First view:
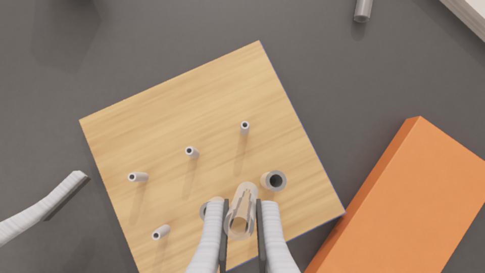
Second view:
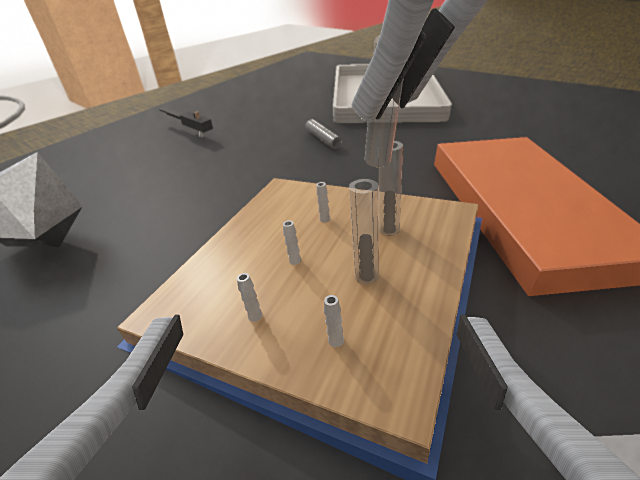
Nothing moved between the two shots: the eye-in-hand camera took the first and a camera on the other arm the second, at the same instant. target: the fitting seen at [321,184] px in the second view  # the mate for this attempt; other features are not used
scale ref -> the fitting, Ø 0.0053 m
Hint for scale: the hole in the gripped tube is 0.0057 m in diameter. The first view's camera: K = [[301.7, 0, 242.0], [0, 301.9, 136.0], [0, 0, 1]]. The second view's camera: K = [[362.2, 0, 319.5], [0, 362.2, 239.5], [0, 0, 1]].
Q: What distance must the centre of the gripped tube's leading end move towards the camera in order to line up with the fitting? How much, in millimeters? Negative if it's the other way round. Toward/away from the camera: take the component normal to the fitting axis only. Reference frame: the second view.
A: -23.9
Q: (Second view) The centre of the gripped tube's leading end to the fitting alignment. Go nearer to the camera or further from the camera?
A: further
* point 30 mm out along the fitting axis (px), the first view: (245, 111)
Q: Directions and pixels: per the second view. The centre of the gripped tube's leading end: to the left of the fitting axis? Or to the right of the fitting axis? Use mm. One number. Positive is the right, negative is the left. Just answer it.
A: 22.8
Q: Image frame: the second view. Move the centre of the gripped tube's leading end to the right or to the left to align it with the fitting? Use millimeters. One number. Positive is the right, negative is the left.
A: -22.8
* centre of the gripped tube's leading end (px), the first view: (247, 191)
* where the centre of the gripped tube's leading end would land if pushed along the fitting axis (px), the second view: (378, 209)
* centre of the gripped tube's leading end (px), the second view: (377, 159)
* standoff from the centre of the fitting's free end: 21.1 mm
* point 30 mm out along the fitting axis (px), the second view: (313, 117)
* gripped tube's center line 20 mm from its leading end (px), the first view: (243, 206)
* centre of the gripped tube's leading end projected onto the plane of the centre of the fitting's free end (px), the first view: (246, 190)
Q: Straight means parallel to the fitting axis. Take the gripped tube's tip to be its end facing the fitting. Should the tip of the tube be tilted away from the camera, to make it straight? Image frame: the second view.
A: No
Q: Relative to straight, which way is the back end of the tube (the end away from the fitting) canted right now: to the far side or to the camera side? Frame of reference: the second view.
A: Camera side
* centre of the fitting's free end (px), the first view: (244, 124)
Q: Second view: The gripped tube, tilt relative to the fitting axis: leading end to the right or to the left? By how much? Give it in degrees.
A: 5° left
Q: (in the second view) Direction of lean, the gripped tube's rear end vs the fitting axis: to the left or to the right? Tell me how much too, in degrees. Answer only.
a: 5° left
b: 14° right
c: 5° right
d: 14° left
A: c
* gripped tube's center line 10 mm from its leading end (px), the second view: (380, 135)
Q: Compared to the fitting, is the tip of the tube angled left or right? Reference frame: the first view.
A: Right.
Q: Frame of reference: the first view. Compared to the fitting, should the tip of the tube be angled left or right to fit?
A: Left.
